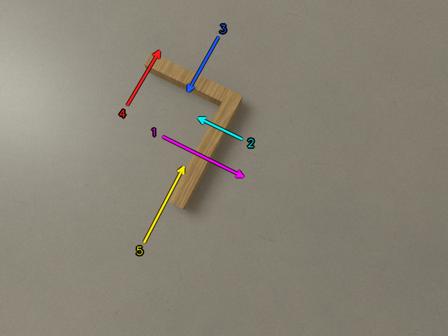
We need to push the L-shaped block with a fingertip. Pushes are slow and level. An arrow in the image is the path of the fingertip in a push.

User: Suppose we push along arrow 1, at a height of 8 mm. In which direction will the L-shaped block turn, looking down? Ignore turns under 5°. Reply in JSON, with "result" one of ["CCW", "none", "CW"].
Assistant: {"result": "CCW"}

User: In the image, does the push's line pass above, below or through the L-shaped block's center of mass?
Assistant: Below it
